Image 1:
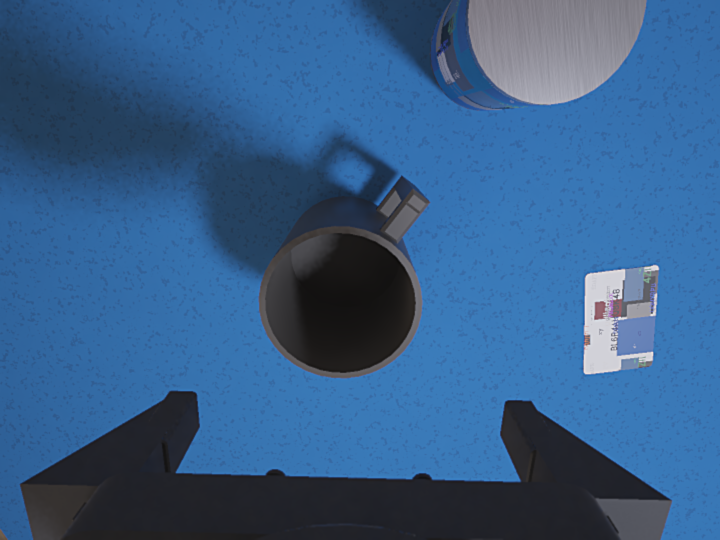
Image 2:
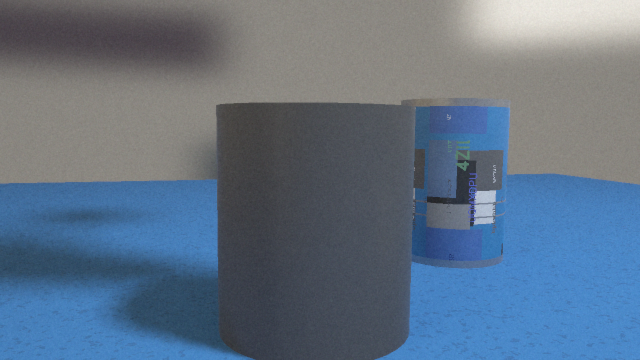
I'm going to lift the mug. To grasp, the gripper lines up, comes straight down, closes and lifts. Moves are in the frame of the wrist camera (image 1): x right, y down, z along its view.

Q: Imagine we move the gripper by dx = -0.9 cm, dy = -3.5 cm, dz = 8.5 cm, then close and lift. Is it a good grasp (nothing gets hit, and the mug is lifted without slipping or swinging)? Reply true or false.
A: true

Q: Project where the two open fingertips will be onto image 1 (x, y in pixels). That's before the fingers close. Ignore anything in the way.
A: (238, 296) and (435, 301)

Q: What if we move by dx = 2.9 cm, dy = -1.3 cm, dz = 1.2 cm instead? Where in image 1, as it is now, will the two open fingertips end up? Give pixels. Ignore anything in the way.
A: (288, 365) and (569, 373)

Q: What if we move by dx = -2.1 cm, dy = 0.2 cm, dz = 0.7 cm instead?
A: (148, 410) and (438, 418)
